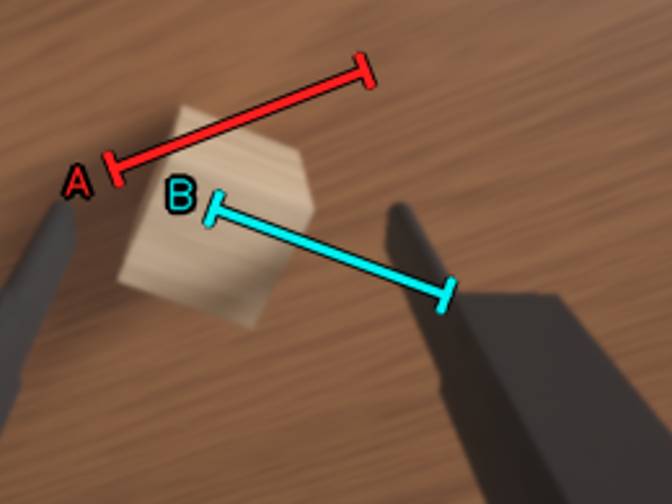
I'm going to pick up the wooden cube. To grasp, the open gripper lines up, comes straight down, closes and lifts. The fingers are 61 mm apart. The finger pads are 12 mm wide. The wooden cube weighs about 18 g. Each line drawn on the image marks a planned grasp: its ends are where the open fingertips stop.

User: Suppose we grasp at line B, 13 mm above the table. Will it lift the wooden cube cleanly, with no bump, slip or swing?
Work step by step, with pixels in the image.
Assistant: Open fingertips: (213, 208) and (446, 295)
Way in: a finger hits the wooden cube at (207, 221).
Answer: No.
